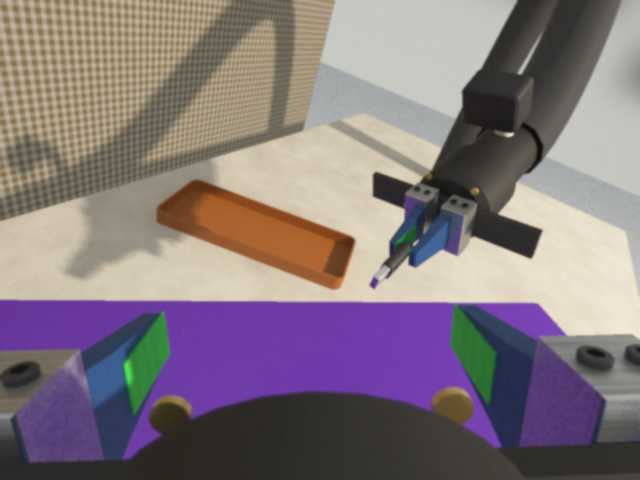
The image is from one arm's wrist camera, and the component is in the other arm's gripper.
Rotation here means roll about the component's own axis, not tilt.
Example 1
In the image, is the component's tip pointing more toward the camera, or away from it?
Toward
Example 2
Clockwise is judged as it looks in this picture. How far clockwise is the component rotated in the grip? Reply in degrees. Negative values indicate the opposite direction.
19
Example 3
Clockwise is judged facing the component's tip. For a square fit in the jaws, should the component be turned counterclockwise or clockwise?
Counterclockwise
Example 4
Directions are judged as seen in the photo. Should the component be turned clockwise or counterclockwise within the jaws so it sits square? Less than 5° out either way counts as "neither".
Counterclockwise
